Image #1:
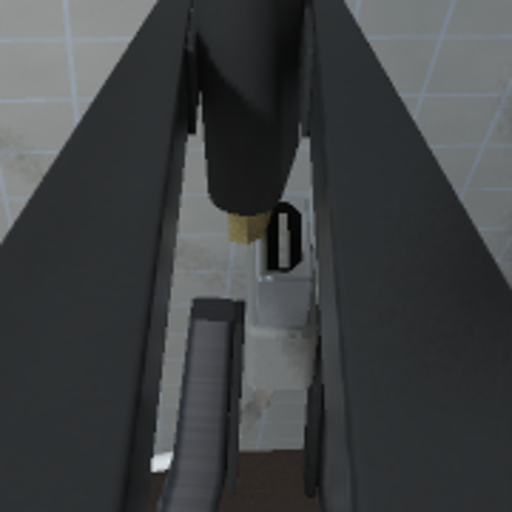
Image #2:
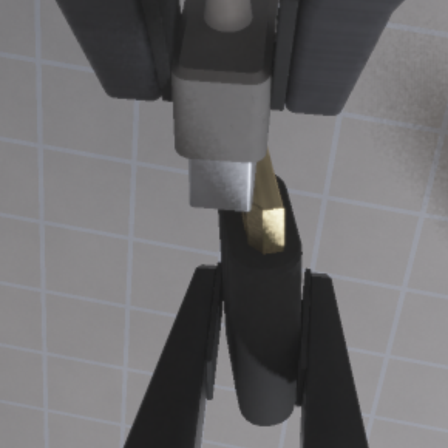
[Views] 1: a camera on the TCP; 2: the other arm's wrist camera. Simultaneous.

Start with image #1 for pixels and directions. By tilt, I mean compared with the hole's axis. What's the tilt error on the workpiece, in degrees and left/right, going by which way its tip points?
3° right
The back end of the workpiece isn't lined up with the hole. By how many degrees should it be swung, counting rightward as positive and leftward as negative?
+3°
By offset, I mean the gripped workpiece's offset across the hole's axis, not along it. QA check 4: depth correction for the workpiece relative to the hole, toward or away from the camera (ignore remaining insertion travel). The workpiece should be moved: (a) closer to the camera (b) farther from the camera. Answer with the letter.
a
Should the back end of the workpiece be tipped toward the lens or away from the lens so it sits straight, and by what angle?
Away from the lens, 3°
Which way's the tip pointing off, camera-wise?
Away from the camera.
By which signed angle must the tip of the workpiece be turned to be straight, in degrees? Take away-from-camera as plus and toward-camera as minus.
-3°
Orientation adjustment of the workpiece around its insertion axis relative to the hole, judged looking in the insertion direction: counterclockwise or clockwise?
counterclockwise
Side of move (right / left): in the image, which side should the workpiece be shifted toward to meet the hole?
Right
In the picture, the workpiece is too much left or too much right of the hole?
Too much left
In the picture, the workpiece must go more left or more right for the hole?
More right
